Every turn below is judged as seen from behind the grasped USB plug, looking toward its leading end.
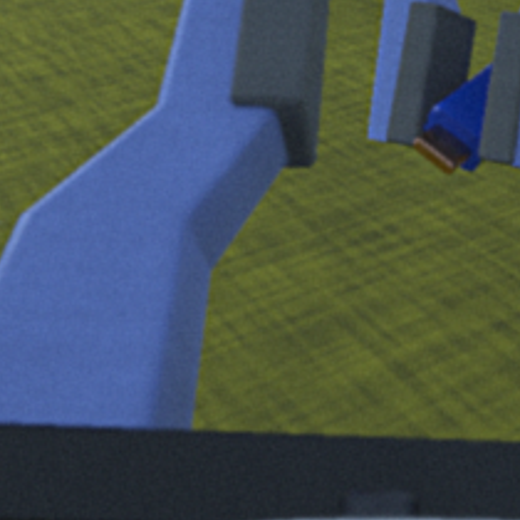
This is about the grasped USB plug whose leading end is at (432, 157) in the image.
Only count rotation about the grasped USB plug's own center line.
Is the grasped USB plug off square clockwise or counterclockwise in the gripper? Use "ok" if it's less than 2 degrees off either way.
counterclockwise
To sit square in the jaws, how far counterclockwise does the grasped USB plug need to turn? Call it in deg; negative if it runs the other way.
-29
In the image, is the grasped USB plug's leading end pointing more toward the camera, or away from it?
toward
